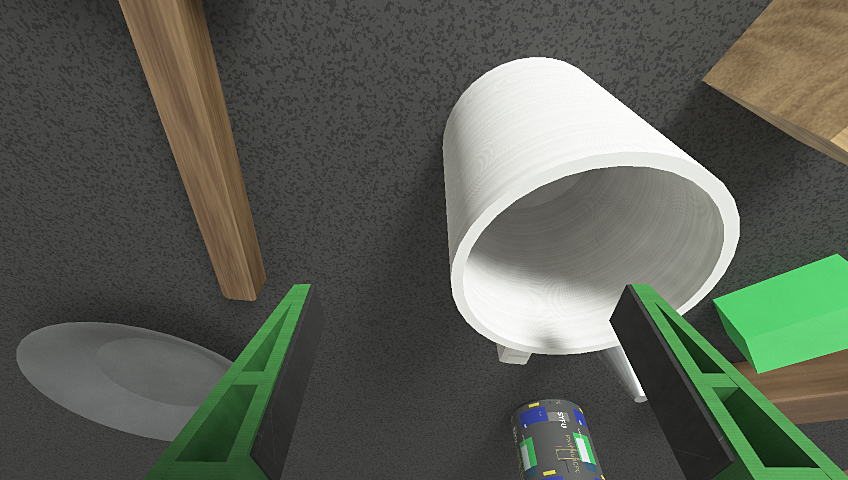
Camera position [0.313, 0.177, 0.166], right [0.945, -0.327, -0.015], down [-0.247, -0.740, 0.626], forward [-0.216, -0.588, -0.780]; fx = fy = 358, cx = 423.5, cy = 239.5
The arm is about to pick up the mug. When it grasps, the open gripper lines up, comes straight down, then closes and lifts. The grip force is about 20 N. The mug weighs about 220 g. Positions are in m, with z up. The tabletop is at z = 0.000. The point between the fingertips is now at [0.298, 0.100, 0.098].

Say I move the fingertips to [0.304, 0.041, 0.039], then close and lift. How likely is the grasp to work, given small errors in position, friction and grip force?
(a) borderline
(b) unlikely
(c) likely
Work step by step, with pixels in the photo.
Open fingertips: [417, 285] and [582, 285]
Their height above the table: 0.039 m
Way in: clear.
The fingers overlap it by 0.041 m from their tips.
Width at the pads: 0.013 m
Once gripped, the pads press on it head-on.
Weight: about 220 g
Center of mass: [536, 198], 0.054 m horizontally from the middle of where it's gripped
The pads can hold that.
Answer: c
